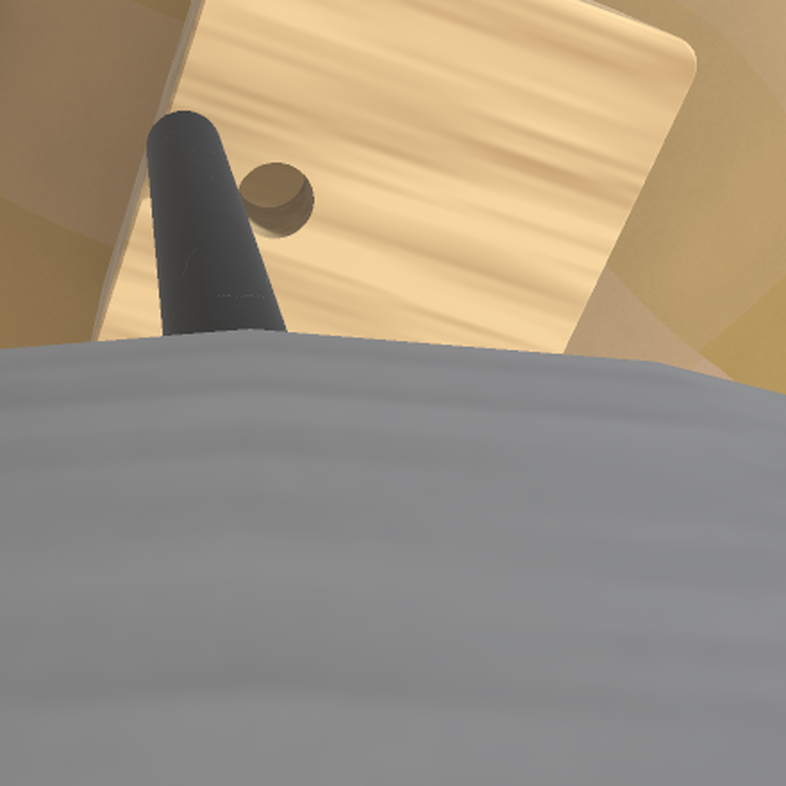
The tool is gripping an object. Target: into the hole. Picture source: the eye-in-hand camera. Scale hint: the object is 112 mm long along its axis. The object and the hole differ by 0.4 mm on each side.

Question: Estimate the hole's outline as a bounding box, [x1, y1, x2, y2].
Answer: [236, 162, 314, 238]

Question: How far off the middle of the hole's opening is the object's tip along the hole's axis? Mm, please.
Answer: 2.4 mm

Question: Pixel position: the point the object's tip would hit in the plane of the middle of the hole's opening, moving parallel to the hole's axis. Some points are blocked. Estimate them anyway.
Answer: x=184, y=144

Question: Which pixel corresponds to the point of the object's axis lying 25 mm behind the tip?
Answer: x=192, y=190

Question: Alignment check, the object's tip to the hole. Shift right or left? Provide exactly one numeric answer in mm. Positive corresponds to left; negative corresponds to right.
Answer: -14.1

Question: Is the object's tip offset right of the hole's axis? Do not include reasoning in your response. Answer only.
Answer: No

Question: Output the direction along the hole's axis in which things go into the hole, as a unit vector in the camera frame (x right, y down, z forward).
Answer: [-0.04, -0.40, 0.92]

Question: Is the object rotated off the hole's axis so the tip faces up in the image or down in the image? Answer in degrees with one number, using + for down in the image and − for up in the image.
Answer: 0.8

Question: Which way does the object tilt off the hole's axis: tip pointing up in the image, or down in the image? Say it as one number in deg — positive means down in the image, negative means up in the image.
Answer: 0.8

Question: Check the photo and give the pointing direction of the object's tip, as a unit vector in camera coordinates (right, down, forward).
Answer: [-0.10, -0.38, 0.92]

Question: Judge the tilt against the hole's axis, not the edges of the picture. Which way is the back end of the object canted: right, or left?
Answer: It's canted right.

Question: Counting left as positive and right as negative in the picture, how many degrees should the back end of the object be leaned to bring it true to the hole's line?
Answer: 3.4°

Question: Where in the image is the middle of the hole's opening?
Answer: x=275, y=201

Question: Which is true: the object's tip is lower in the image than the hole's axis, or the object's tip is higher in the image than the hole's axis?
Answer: Higher

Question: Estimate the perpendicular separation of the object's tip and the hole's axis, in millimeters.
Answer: 16.9
